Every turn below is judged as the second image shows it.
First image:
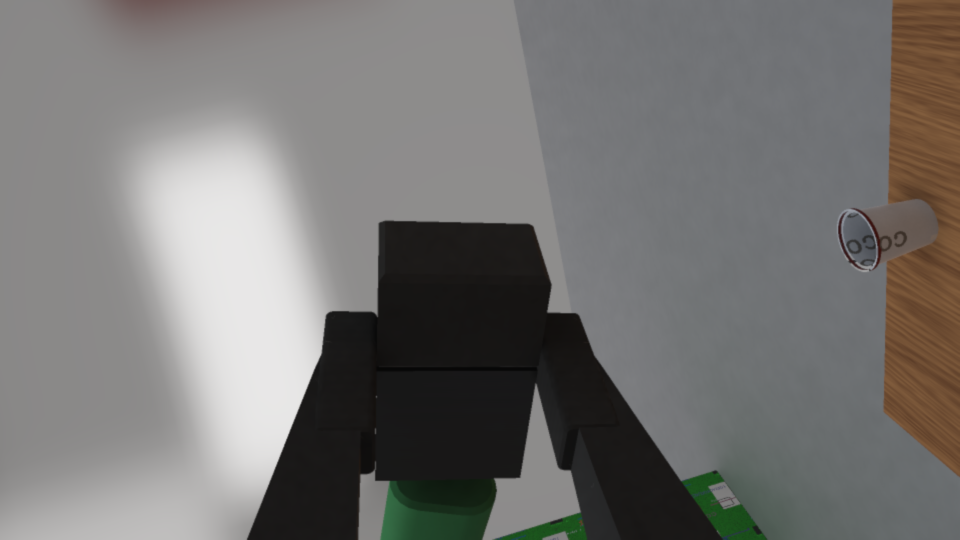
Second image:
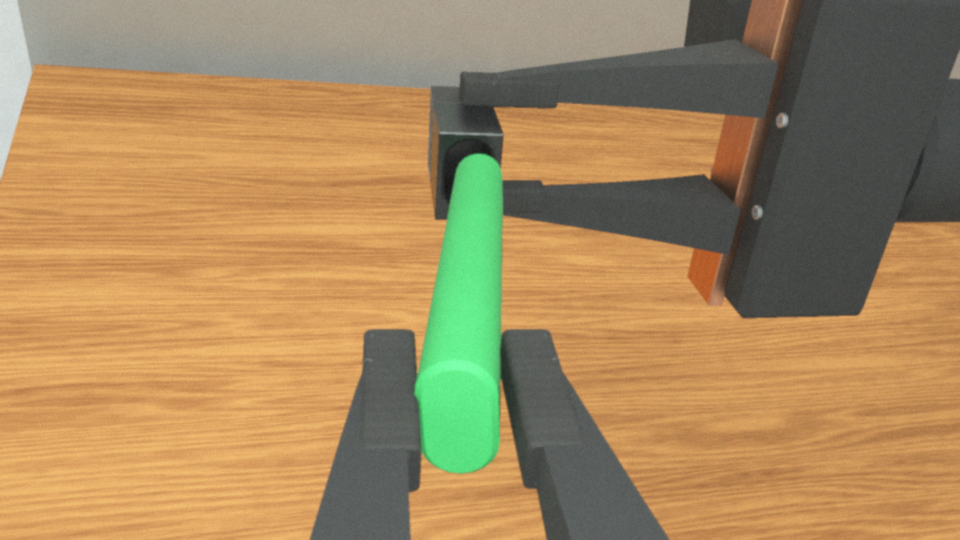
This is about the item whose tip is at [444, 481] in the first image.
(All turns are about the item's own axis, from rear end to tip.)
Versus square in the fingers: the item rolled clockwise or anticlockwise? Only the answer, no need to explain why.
anticlockwise
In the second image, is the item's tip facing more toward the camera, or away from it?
away
